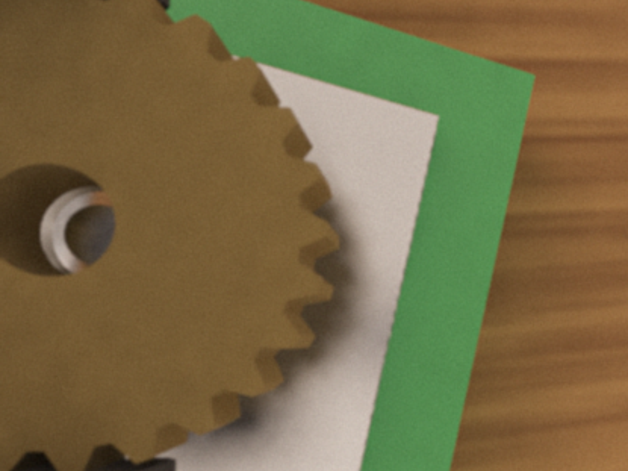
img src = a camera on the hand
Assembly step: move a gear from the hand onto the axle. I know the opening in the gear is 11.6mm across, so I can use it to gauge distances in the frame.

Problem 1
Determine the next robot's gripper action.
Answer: It's lined up and straight, so push it straight on.
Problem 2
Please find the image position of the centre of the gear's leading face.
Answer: (98, 235)
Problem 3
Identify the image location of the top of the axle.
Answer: (99, 235)
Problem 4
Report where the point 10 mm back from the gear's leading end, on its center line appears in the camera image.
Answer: (53, 221)
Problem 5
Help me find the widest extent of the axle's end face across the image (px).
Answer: 72 px
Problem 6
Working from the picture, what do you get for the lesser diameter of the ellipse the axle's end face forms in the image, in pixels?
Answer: 61 px
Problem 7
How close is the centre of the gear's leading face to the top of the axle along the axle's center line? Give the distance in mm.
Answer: 0.2 mm
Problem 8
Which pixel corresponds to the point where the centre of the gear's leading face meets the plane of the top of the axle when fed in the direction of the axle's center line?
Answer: (99, 235)
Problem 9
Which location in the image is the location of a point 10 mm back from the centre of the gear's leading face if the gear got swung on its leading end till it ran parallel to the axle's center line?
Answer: (53, 221)
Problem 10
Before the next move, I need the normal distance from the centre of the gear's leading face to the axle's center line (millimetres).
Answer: 0.1 mm
